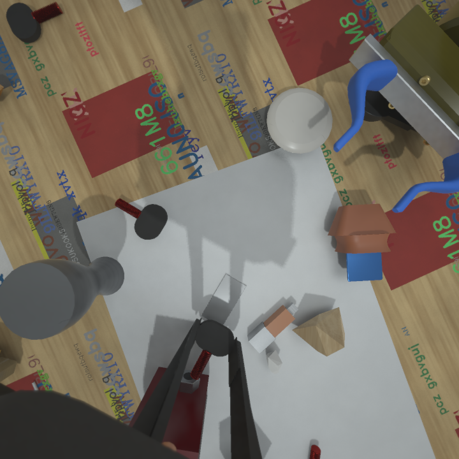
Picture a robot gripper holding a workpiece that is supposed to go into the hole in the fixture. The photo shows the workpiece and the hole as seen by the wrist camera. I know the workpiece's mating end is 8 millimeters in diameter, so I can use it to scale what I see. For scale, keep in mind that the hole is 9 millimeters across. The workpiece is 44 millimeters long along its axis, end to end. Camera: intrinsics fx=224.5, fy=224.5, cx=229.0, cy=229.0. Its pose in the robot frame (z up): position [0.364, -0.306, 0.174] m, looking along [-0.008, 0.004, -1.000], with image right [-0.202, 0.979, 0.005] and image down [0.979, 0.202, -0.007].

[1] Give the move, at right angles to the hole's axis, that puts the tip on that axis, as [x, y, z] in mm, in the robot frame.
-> [0.2, -4.3, -2.8]
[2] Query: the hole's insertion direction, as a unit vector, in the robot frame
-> [1.00, 0.04, 0.00]
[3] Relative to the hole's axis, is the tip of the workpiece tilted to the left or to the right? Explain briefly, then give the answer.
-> Tip at [194, 376]
30 mm back along its center line: [213, 341]
If it were straight, that would be at [201, 337]
The difference has a component of 12.6 px to the right
At about 1.3 px/mm, that's 12.6 / 1.3 = 9.7 mm
Its back end leans asin(9.7 / 30) = 19° that way, so its tip points to the left
So: left
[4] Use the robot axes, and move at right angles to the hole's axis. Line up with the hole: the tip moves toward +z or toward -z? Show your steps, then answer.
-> Move to the right ≈ -4.1 mm, along [-0.04, 1.00, -0.05]
Move away from the viewer ≈ 3.0 mm, along [0.00, -0.05, -1.00]
z: -4.1 × -0.05 + 3.0 × -1.0 = -2.8 mm
So: -z
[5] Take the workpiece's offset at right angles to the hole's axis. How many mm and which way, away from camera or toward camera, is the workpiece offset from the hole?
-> 3.0 mm toward the camera.
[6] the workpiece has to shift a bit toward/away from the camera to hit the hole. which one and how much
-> away, 3.0 mm
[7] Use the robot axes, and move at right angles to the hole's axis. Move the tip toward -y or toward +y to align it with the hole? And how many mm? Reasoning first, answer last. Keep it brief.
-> Move to the right ≈ -4.1 mm, along [-0.04, 1.00, -0.05]
Move away from the viewer ≈ 3.0 mm, along [0.00, -0.05, -1.00]
y: -4.1 × 1.0 + 3.0 × -0.05 = -4.2 mm
So: -y, 4.2 mm
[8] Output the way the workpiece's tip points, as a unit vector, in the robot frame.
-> [0.96, -0.29, 0.02]
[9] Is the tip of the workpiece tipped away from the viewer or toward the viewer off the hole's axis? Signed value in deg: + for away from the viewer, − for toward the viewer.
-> 0
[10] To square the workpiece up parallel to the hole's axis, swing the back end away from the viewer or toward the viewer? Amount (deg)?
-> 0 degrees
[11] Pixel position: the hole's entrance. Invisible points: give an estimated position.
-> [189, 376]
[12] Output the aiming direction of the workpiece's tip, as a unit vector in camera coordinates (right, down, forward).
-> [-0.47, 0.88, -0.03]
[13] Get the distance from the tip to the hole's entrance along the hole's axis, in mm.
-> 2.5 mm
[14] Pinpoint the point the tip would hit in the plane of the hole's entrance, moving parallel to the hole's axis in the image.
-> [193, 379]
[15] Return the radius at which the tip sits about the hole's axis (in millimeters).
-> 5.1 mm
